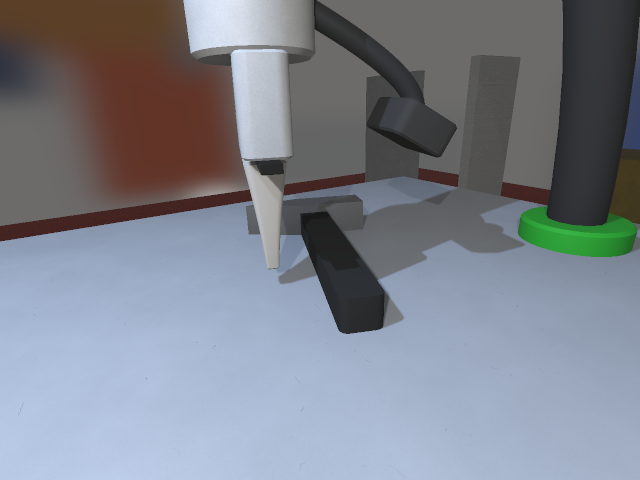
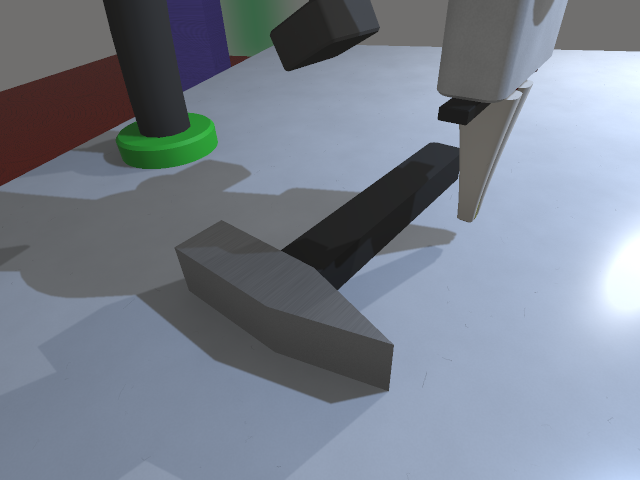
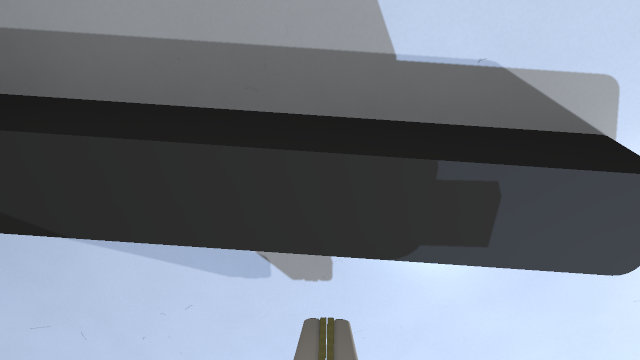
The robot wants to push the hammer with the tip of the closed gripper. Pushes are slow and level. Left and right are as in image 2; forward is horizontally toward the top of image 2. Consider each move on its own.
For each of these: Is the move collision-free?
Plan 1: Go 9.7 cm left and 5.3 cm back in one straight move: No.
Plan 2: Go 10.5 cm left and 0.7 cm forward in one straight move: No.
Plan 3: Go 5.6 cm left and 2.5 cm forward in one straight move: No.
